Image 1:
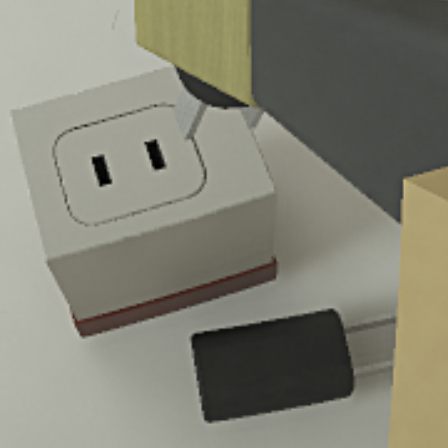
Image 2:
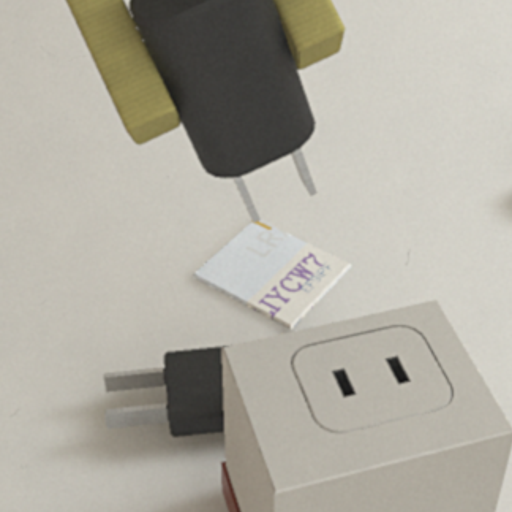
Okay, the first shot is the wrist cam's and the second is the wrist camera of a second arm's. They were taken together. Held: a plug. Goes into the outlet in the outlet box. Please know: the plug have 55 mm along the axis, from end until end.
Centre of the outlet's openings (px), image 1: [128, 162]
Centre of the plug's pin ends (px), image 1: [214, 121]
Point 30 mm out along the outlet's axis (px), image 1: [112, 94]
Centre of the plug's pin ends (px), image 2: [280, 199]
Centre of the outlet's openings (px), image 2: [371, 376]
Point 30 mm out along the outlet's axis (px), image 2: [381, 278]
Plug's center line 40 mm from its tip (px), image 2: [219, 47]
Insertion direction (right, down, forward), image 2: [0.00, 0.76, 0.65]
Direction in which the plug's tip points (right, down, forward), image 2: [0.29, 0.67, 0.68]
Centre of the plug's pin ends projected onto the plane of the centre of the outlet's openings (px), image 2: [278, 333]
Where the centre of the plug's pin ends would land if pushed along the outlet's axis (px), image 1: [219, 210]
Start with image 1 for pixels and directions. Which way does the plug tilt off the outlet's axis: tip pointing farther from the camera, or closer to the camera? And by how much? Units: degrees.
Closer, 2°
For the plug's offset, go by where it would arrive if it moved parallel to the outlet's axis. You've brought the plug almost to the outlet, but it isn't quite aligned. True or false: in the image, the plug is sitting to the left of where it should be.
False
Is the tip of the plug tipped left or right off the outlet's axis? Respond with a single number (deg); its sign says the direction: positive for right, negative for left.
-17
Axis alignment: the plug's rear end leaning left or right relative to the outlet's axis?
Right
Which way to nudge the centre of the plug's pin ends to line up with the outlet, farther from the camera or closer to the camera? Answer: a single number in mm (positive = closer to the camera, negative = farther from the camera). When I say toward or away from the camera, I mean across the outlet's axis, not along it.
-15.2
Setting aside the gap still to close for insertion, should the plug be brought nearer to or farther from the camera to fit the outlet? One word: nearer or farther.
farther
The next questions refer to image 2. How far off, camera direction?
10.7 mm too far from the camera.
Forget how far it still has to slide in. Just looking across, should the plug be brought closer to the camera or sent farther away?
closer
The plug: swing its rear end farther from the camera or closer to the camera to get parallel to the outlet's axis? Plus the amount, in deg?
Farther, 6°
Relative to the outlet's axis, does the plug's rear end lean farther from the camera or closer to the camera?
Closer
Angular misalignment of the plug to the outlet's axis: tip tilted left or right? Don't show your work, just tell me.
Right
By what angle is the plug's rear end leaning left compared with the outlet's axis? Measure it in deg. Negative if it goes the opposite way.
16
